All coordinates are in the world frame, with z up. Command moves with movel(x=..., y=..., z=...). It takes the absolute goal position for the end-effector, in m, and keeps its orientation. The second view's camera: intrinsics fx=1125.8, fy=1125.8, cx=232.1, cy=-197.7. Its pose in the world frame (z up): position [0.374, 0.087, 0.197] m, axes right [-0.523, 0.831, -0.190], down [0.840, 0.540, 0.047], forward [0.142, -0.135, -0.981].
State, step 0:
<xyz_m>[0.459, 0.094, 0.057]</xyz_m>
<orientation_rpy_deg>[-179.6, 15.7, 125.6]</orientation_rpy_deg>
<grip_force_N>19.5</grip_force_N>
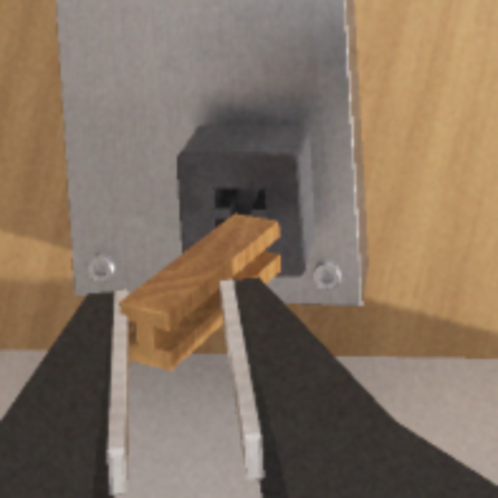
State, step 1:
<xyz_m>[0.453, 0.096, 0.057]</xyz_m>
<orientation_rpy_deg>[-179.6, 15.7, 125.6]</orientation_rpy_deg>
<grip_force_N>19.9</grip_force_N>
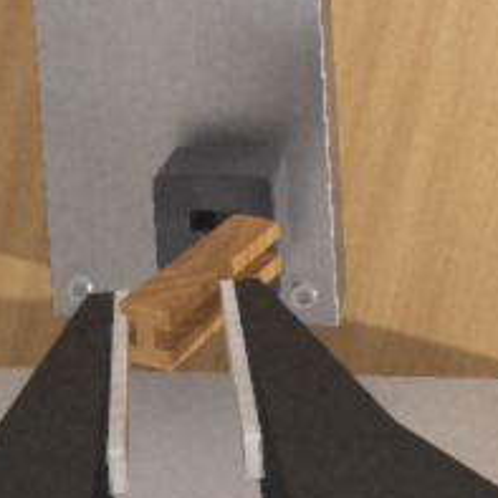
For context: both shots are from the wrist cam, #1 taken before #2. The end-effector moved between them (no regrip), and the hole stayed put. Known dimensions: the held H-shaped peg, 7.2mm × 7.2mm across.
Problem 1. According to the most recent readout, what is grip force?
19.9 N

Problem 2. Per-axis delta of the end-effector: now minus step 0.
[-0.006, 0.002, 0.000]

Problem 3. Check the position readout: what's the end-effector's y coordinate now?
0.096
